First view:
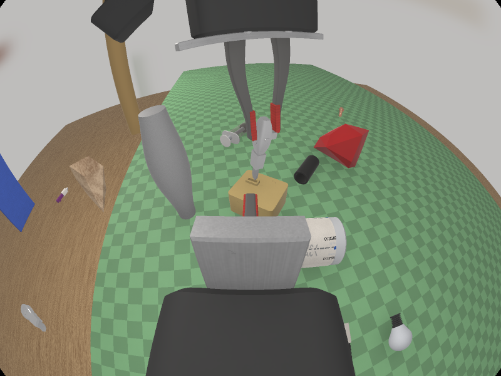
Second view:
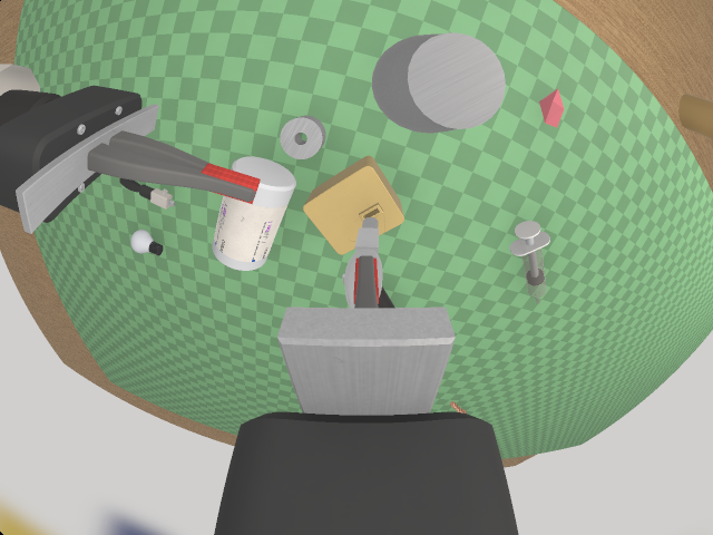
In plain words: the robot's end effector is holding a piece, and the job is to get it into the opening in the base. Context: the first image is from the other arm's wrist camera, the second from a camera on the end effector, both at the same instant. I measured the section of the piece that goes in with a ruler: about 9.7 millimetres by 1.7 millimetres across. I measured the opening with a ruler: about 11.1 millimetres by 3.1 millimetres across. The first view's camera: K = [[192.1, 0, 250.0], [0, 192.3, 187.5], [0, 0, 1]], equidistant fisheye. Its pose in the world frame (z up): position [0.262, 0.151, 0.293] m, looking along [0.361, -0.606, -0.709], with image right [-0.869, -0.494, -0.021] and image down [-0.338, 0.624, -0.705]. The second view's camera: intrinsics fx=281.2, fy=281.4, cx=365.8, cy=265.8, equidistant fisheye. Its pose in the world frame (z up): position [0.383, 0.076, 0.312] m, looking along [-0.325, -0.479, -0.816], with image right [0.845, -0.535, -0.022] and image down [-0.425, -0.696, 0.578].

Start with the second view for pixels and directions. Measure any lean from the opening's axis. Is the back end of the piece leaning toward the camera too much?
No
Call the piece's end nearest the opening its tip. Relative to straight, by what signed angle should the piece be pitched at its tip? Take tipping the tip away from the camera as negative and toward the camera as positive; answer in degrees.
-8°
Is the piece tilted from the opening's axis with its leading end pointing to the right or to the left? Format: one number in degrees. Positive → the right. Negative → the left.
3
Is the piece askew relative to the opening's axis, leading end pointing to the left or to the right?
Right
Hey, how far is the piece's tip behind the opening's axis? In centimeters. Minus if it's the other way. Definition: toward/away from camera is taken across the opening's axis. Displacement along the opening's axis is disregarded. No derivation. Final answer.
0.19
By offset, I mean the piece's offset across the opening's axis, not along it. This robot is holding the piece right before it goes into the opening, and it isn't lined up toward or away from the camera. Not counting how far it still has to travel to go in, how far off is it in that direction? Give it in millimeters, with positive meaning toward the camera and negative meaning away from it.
-1.9 mm
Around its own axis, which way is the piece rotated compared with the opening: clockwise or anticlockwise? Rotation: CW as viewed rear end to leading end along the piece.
Clockwise
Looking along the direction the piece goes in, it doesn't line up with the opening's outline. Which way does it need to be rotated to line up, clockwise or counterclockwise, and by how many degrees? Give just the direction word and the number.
counterclockwise 32
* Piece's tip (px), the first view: (254, 178)
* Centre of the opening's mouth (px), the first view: (252, 180)
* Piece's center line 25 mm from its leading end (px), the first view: (257, 161)
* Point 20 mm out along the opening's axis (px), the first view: (252, 166)
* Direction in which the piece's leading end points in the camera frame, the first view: [-0.12, 0.71, 0.69]
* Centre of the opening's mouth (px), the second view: (371, 214)
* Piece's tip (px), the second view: (371, 217)
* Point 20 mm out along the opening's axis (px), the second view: (370, 228)
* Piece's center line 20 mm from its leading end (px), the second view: (368, 235)
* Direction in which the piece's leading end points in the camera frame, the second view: [0.08, -0.68, 0.73]
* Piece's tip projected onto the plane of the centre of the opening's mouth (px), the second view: (371, 216)
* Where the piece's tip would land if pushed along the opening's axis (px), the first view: (254, 179)
